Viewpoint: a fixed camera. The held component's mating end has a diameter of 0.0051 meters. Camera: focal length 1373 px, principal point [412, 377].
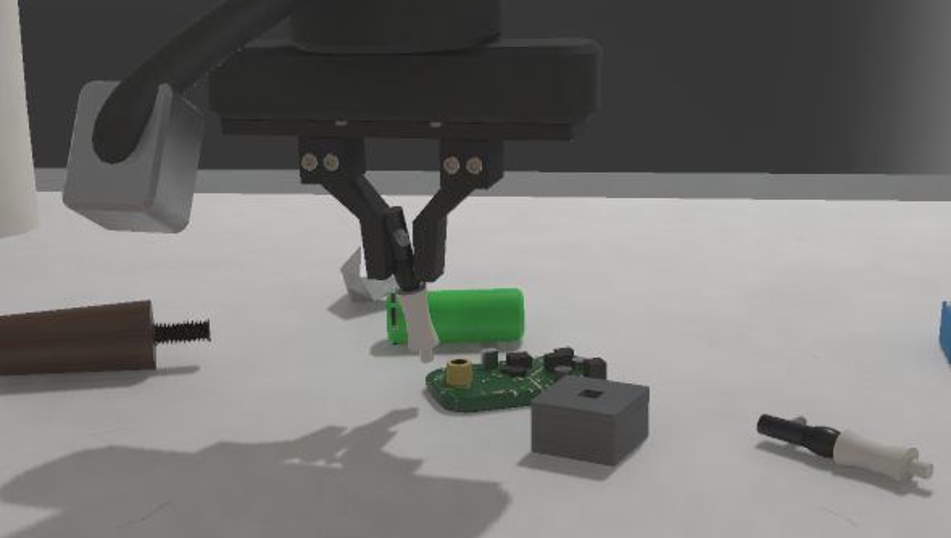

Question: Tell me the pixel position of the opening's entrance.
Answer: [459, 361]
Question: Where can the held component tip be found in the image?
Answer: [427, 360]
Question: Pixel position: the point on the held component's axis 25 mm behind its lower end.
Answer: [413, 300]
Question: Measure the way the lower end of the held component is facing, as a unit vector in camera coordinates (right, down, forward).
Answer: [0.21, 0.87, 0.45]
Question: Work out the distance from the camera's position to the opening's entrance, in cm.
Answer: 51.6 cm
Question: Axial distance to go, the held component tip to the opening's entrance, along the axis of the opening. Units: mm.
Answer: 2.4 mm
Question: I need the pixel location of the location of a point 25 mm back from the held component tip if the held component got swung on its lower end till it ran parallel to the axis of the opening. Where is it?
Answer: [425, 295]
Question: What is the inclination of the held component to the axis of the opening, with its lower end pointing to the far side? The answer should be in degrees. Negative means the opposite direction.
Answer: +8
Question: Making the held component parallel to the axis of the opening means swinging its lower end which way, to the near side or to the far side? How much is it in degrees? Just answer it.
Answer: 8 degrees to the near side
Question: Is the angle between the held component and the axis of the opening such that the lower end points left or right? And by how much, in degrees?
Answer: 10 degrees right
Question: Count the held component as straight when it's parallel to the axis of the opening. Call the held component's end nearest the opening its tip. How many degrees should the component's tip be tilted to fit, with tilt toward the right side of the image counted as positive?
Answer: -10°
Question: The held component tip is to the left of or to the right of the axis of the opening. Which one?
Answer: Left
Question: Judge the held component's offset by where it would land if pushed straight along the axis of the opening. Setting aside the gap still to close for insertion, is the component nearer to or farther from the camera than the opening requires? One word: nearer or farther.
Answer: nearer
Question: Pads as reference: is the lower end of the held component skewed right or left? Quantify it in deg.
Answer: 7 degrees right
